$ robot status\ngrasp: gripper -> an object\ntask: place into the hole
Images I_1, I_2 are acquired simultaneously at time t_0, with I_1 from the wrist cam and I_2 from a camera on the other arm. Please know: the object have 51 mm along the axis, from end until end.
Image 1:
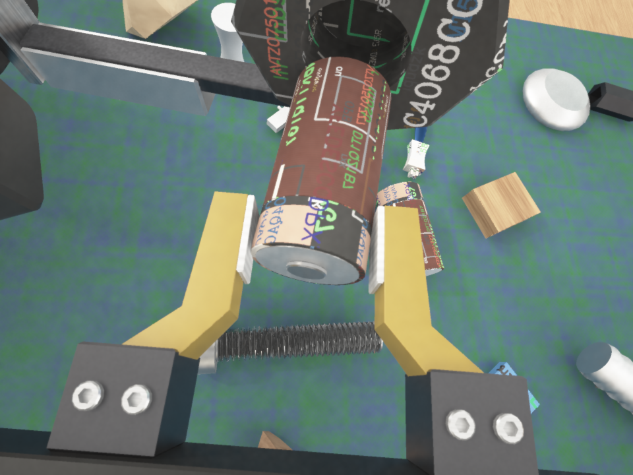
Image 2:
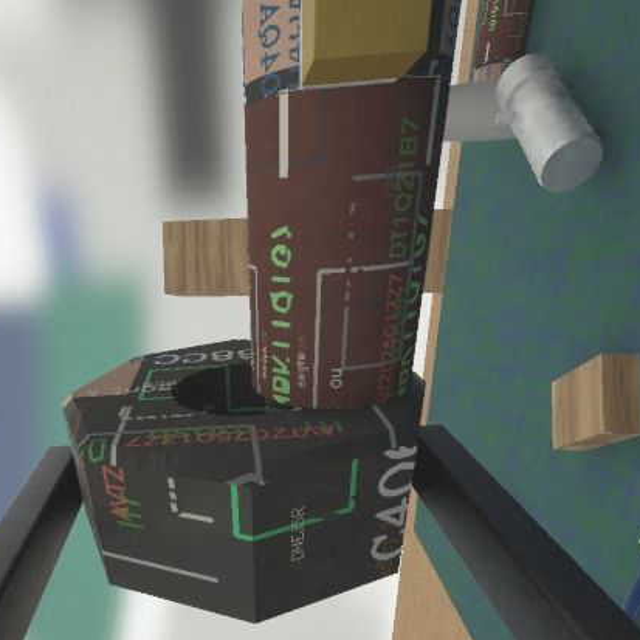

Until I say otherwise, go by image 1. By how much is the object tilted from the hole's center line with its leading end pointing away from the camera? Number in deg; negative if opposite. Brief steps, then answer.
If it were straight, the object would be seen about 47° from end-on
It's seen about 47° from end-on
Its tail end leans 47 - 47 = 0°
So: 0

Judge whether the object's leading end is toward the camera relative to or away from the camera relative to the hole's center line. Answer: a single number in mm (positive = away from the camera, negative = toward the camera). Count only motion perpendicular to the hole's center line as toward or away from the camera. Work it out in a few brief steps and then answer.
Image 1: leading end at (343, 95), hole at (354, 53)
Image 2: leading end at (328, 381), hole at (247, 386)
Let g be the gap along the axis, d the offset away from image 1's camera, and s the offset to the right in image 1
s ≈ -0.7 mm
In image 1 it looks 10.6 mm out along the axis: 0.66 g + 0.75 d = 10.6
In image 2 it looks 0.1 mm out along the axis: 0.94 g + 0.34 s = 0.1
Solving: g = 0.4 mm, d = 13.8 mm
So: 13.8

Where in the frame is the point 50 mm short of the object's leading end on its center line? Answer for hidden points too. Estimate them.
(306, 267)

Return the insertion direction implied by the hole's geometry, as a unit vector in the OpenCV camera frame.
[0.19, -0.91, 0.37]

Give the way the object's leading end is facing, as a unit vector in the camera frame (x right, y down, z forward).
[0.19, -0.91, 0.37]

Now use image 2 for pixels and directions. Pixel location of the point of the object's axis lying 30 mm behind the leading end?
(338, 178)

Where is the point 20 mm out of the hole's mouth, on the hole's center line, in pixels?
(243, 263)

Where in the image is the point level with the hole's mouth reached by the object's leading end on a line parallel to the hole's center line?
(328, 383)

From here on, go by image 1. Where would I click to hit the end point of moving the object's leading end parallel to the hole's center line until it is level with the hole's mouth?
(343, 94)
